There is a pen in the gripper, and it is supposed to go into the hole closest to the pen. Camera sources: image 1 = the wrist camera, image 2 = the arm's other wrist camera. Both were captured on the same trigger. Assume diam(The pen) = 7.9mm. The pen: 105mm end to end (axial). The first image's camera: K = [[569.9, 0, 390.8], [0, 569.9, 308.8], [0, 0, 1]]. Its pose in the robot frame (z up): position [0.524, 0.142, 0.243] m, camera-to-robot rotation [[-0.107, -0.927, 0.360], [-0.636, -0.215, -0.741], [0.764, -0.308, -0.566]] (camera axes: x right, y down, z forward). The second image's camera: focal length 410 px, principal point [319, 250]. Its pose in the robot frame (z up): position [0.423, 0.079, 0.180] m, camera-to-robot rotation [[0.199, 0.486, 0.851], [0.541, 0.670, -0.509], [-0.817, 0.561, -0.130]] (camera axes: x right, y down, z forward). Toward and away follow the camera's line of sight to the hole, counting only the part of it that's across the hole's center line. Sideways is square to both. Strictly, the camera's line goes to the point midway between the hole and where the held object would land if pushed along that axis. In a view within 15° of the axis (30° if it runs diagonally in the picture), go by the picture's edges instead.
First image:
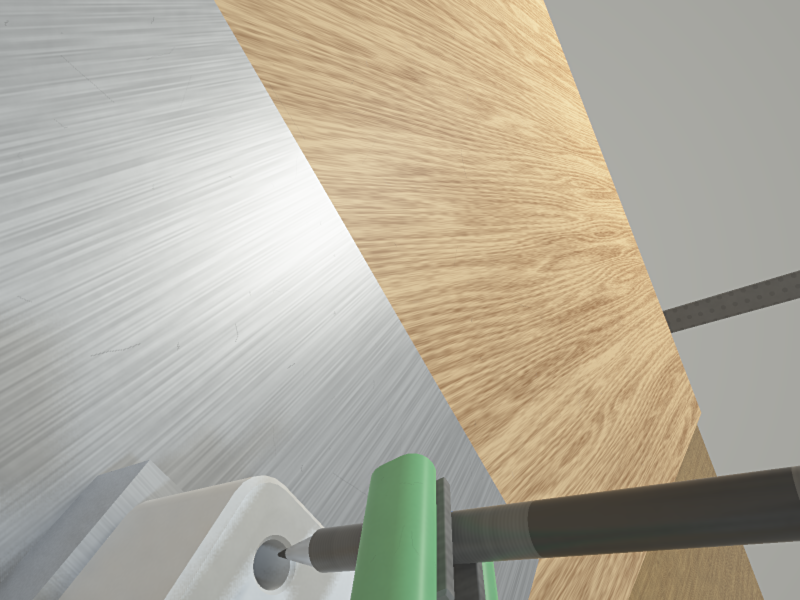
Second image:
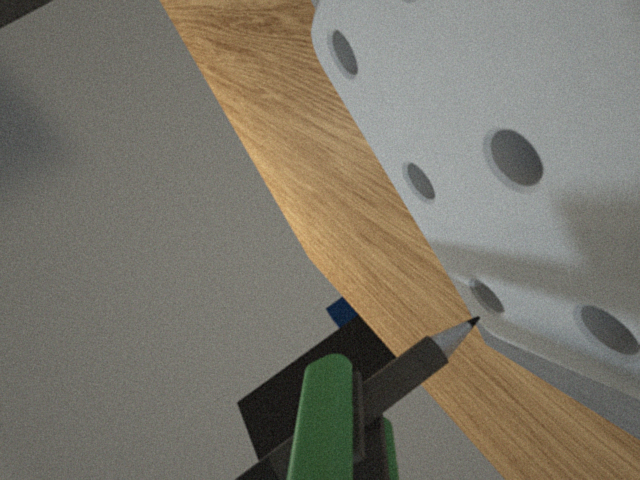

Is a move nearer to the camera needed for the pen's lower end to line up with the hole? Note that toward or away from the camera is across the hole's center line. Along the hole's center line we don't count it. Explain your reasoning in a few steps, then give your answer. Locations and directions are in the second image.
The second image: leading end at [479, 317], hole at [486, 298]
The first image: leading end at [279, 554], hole at [274, 564]
Let g be the gap along the axis, d the offset away from the second image's camera, and s the offset downward in the second image
s ≈ 2.4 mm
In the second image it looks 4.2 mm out along the axis: 0.93 g + 0.36 d = 4.2
In the first image it looks -1.8 mm across the axis (down is positive): -0.99 d - 0.15 s = -1.8
Solving: g = 4.0 mm, d = 1.5 mm
So: Yes

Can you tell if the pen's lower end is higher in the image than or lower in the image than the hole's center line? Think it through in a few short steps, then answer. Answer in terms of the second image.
Leading end at [479, 317], hole at [486, 298]
Gap along the axis ≈ 4.0 mm
Pushed straight in, it lands at [491, 307]
Its miss has a component of 10.6 px toward the bottom of the picture
Scale that way ≈ 4.4 px/mm
Offset = 10.6 / 4.4 = 2.4 mm
So: Lower
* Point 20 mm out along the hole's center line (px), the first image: [343, 558]
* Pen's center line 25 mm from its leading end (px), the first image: [370, 545]
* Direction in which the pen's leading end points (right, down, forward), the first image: [-0.76, 0.31, 0.57]
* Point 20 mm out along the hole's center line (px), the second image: [421, 347]
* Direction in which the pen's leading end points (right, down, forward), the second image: [0.82, -0.56, 0.13]
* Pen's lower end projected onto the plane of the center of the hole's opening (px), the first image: [266, 555]
